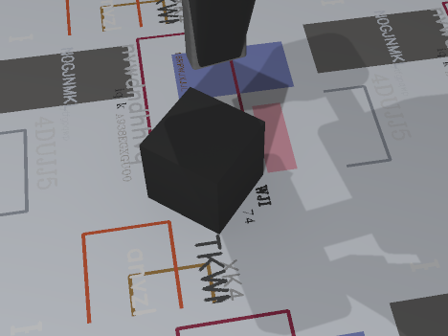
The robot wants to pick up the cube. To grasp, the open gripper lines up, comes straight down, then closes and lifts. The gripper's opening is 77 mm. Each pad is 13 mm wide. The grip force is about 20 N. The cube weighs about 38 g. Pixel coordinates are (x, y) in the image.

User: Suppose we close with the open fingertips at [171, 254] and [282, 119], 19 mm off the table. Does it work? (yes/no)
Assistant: yes
